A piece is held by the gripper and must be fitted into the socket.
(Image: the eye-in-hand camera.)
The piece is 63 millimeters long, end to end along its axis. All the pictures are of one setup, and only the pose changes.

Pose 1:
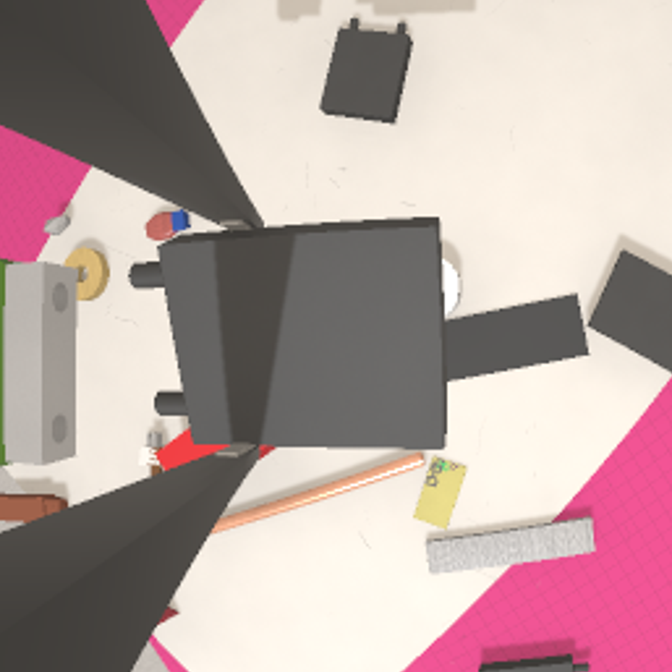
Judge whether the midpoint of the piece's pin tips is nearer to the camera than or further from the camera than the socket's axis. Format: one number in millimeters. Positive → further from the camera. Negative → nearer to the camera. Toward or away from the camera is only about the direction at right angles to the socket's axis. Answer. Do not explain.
4.6

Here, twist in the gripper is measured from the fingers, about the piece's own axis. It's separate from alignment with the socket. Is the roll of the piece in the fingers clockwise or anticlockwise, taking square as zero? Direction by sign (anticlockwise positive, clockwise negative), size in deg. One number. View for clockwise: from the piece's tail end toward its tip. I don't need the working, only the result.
20.6

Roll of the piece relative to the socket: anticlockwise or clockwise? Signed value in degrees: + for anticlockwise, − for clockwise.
20.5
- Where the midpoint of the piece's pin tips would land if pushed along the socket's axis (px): [70, 341]
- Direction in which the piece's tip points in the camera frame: [-0.95, 0.01, 0.31]
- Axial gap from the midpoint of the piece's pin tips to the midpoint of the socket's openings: 19.5 mm

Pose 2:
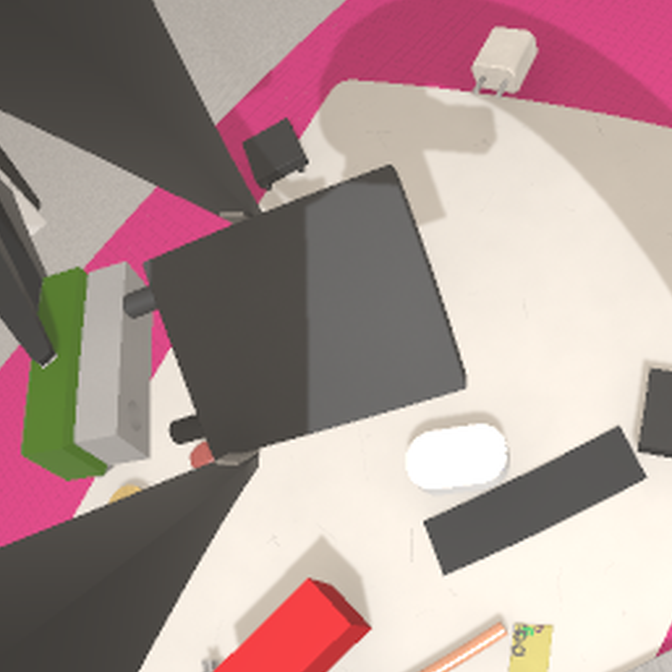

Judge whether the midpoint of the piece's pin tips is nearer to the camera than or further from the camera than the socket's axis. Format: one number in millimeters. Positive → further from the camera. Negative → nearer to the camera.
-3.2

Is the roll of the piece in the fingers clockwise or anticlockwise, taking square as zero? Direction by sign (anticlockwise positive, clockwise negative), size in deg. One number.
10.0

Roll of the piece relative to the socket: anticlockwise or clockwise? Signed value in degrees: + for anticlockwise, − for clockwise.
36.7
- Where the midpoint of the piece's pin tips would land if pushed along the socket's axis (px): [134, 374]
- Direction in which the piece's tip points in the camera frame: [-0.90, 0.29, 0.33]
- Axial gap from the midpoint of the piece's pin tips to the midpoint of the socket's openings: 4.1 mm

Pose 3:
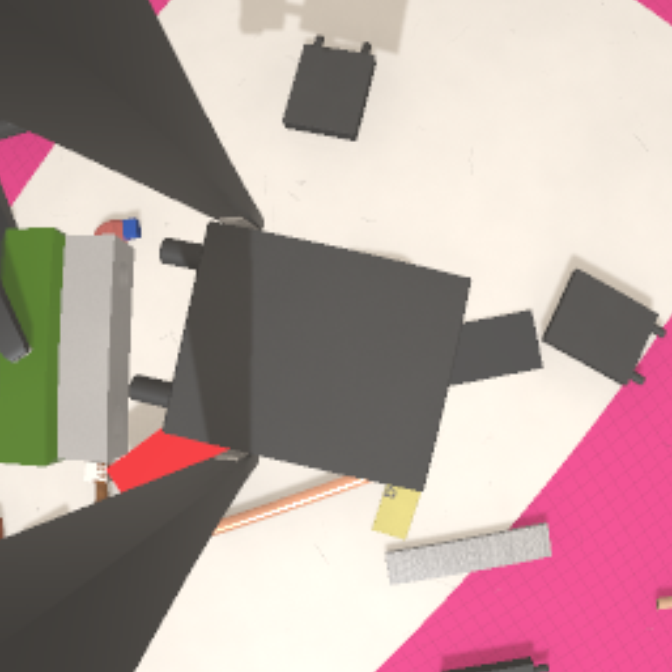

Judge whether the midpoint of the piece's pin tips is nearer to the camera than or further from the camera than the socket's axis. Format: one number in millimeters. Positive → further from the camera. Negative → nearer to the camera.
6.2

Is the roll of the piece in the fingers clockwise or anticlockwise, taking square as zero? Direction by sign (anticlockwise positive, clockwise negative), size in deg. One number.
-0.5

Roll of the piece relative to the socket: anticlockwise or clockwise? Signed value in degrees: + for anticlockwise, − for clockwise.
2.2
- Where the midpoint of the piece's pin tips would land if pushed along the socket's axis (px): [129, 317]
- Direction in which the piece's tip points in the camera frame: [-0.97, -0.22, 0.08]
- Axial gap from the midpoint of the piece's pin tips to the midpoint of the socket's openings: 3.9 mm

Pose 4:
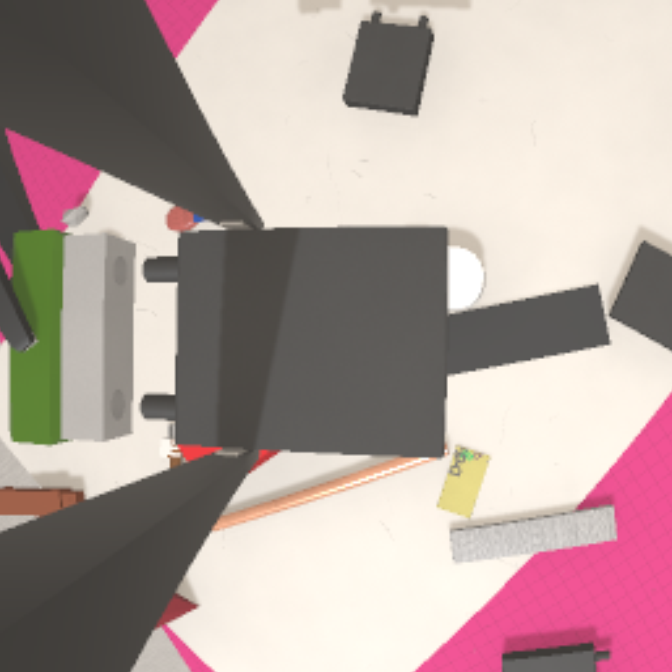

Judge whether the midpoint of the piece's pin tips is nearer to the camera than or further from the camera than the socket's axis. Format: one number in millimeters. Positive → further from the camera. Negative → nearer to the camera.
0.0

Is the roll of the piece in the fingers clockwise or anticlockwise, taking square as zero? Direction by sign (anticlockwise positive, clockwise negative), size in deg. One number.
0.0

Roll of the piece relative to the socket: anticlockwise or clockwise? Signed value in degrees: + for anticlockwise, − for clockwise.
0.0
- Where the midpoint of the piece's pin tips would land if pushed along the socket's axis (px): [118, 337]
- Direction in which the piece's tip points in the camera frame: [-0.97, -0.03, 0.25]
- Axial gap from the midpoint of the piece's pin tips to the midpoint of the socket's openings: 6.4 mm

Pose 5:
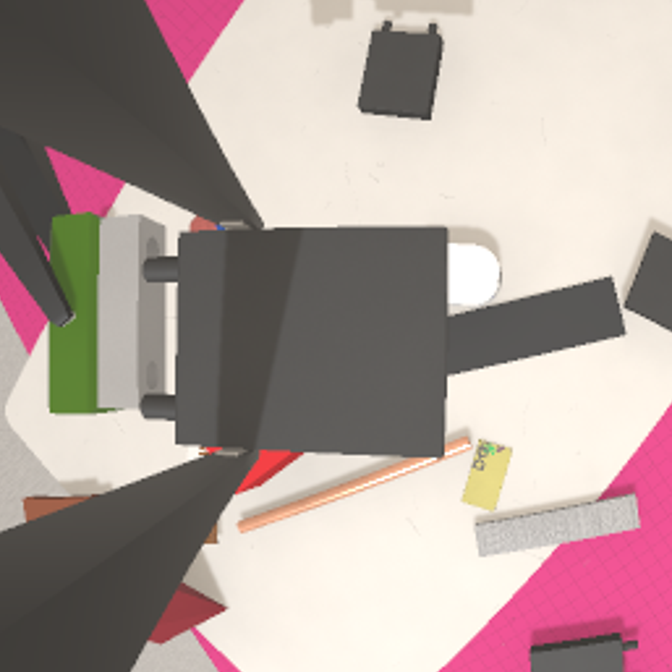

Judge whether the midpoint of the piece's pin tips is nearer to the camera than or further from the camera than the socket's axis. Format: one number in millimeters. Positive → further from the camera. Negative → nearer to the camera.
-11.0

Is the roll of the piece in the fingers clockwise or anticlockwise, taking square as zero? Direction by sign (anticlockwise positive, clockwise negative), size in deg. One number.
0.0

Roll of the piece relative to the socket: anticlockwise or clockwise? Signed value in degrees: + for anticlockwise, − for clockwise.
1.5
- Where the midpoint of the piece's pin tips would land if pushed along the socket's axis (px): [130, 338]
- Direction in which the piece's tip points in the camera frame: [-0.97, -0.03, 0.25]
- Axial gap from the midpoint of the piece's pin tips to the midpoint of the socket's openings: 3.5 mm
